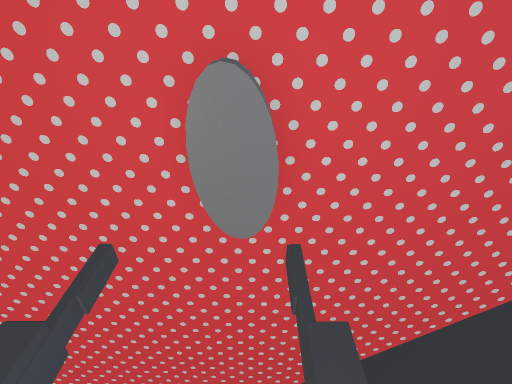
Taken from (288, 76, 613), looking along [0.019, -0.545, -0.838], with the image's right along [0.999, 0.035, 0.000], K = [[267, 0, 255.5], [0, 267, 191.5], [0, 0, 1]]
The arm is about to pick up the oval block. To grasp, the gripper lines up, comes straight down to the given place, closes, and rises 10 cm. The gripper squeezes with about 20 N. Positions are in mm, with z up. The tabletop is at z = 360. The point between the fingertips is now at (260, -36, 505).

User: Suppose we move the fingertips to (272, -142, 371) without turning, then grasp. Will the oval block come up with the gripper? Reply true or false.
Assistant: false

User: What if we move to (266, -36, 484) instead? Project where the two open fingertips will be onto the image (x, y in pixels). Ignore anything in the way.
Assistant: (139, 227) and (291, 227)

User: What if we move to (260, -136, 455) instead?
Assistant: (167, 289) and (270, 289)

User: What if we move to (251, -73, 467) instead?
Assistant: (137, 250) and (263, 250)

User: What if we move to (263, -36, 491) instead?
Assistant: (129, 235) and (287, 235)

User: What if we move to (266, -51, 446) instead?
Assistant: (160, 210) and (283, 210)

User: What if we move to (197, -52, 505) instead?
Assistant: (14, 268) and (176, 269)

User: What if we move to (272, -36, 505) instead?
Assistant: (136, 252) and (305, 253)

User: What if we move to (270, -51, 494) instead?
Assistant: (144, 257) and (296, 257)
